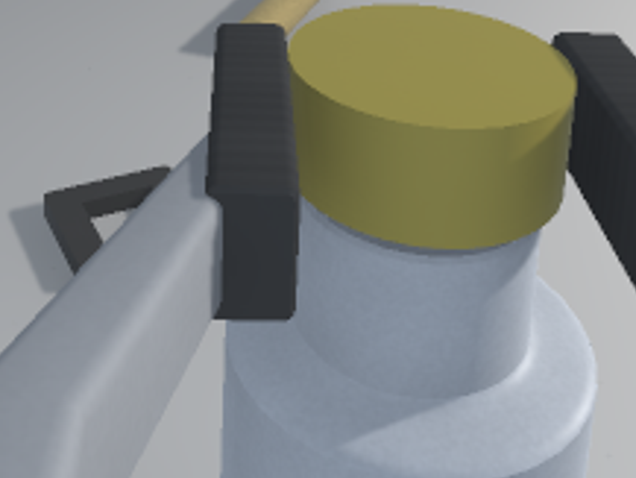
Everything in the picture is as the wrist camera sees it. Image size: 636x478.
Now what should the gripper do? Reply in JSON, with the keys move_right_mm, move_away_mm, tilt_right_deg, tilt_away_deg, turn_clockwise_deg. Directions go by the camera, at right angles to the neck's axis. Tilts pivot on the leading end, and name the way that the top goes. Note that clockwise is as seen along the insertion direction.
{"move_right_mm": -0.1, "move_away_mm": -0.2, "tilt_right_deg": 0, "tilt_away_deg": 0, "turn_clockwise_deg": 0}
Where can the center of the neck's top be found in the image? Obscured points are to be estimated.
(417, 183)
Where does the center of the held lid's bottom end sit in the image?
(420, 165)
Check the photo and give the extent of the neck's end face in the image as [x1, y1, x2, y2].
[302, 125, 537, 256]
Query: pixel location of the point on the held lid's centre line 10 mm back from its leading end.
(426, 90)
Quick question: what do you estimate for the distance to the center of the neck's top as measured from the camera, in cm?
13.2 cm
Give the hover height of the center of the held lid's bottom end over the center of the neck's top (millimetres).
2.3 mm
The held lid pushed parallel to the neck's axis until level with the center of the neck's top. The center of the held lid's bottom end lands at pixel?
(418, 182)
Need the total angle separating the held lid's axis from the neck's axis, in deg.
0°
